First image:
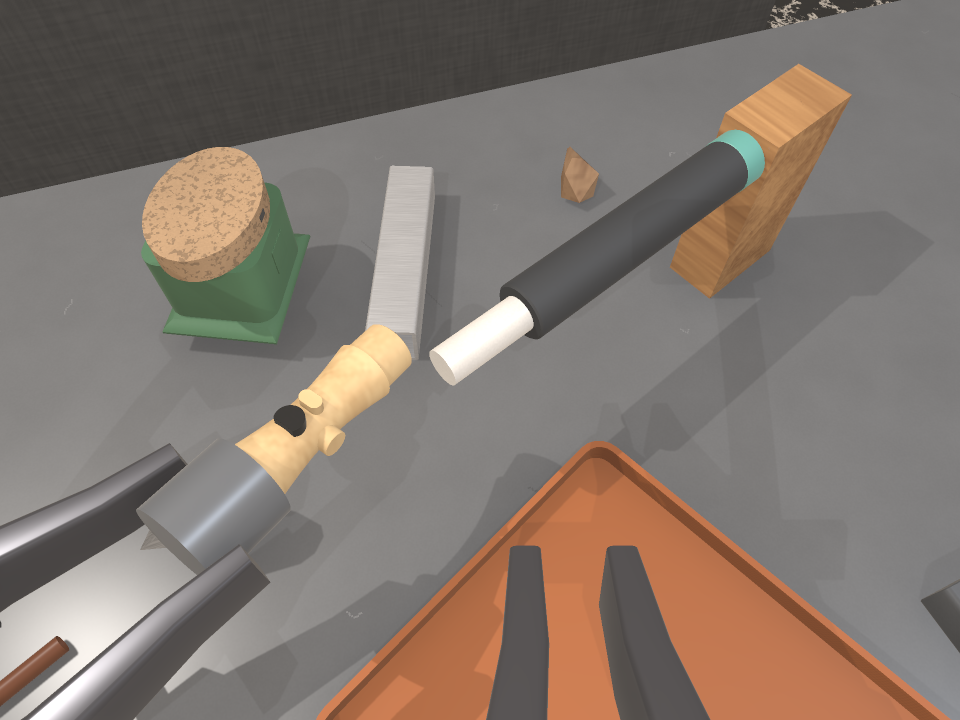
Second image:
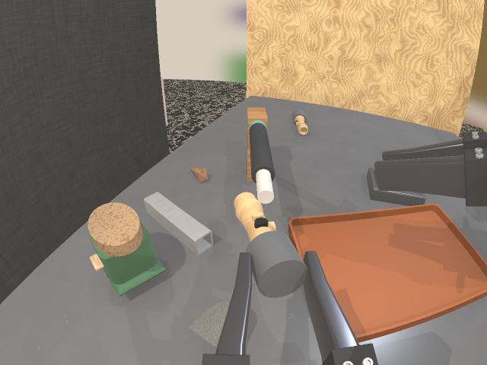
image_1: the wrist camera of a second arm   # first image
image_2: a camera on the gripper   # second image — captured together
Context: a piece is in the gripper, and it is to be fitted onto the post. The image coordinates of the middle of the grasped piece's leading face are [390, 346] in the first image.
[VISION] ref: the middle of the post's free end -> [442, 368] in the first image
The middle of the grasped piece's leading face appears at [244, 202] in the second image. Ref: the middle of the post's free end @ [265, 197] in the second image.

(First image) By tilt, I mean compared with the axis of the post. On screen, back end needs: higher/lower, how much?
Higher, 9°
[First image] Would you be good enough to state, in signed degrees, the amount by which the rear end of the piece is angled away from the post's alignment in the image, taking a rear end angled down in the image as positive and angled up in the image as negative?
+9°
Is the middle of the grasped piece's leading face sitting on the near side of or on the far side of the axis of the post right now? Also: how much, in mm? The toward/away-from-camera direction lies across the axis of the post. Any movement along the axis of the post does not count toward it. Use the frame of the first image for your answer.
6.6 mm to the far side
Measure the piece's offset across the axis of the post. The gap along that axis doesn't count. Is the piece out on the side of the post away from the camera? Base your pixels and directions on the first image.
Yes
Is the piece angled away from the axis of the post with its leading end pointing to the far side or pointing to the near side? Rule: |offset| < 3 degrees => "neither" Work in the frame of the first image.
Far side
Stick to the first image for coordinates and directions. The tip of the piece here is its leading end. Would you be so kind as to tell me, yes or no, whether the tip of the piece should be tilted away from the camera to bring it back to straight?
No
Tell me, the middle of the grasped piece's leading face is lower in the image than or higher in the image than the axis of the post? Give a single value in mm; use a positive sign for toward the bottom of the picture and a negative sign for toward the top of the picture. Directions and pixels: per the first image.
-13.9
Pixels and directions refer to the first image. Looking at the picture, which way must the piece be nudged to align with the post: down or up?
Down
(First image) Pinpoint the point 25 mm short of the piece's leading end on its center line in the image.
[332, 401]
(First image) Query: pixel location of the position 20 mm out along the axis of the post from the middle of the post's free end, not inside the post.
[386, 407]
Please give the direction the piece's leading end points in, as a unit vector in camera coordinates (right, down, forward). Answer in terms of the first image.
[0.58, -0.62, 0.53]
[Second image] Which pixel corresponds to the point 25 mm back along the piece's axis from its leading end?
[254, 221]
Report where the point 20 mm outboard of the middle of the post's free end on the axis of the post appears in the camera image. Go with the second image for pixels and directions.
[267, 214]
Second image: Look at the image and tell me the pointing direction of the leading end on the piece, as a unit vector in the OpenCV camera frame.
[-0.24, -0.43, 0.87]
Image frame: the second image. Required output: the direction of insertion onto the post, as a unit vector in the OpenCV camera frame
[0.00, -0.55, 0.84]
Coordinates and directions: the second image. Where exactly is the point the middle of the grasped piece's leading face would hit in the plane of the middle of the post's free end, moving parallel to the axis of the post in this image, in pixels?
[244, 196]
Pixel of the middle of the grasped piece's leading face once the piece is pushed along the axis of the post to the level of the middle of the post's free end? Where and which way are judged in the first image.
[409, 333]
